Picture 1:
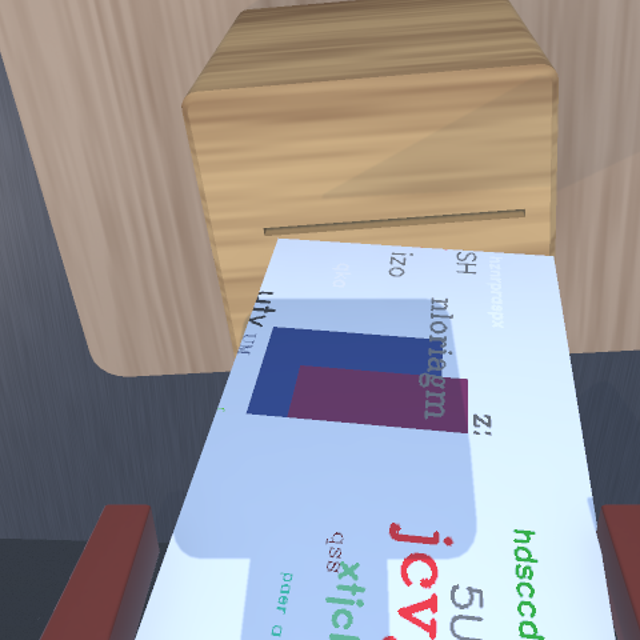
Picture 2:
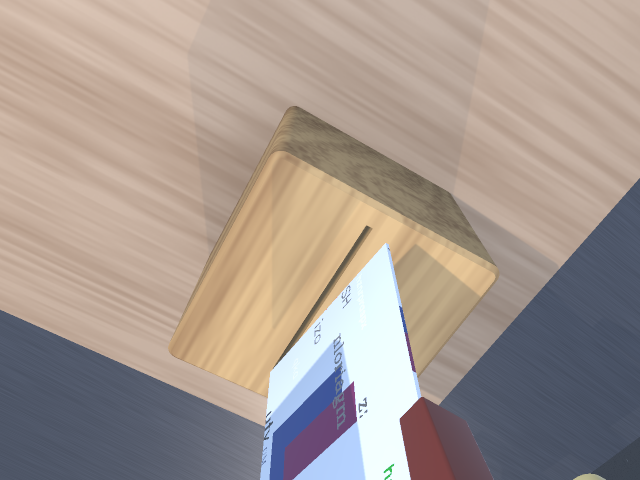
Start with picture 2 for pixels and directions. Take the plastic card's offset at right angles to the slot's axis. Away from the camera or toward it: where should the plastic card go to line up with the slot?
Away from it
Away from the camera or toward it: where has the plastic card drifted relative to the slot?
Toward it
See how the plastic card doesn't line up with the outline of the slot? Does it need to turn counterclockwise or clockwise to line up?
counterclockwise
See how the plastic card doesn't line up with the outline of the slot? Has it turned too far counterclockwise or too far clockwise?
clockwise
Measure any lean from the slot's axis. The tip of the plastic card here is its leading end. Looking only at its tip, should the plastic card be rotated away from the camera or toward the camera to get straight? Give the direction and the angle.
Away from the camera, 8°
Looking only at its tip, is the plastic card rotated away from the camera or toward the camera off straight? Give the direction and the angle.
Toward the camera, 8°
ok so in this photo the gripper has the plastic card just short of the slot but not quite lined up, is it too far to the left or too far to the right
too far to the right
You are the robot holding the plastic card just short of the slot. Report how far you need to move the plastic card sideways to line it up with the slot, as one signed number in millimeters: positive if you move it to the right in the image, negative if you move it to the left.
-1.5 mm
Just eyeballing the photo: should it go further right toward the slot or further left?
It should go further left.
